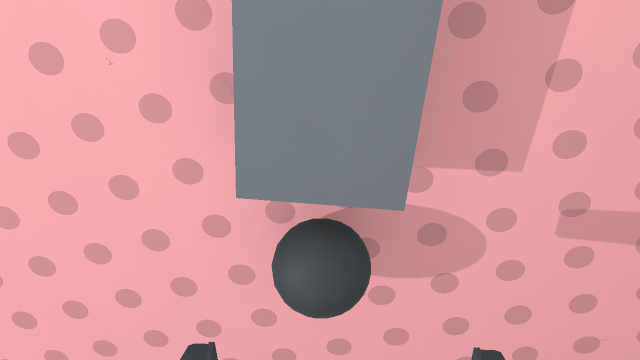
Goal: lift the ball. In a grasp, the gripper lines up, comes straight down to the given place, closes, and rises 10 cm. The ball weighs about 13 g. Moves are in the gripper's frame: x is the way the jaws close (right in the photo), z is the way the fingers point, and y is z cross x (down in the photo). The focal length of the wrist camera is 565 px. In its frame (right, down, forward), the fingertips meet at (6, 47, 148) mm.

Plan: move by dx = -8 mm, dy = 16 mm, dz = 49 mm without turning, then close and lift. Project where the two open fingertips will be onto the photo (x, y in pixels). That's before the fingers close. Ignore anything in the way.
(227, 271) and (416, 274)

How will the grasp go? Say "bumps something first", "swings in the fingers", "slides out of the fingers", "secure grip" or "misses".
secure grip

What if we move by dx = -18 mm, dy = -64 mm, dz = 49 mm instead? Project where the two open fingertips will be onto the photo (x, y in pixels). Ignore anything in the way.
(159, 54) and (401, 54)

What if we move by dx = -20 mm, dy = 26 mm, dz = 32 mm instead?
(187, 327) and (383, 331)

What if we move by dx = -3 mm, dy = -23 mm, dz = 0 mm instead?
(193, 291) and (469, 296)

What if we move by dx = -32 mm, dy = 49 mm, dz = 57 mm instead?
(180, 319) and (346, 322)

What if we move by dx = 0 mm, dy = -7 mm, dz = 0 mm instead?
(214, 336) and (473, 341)
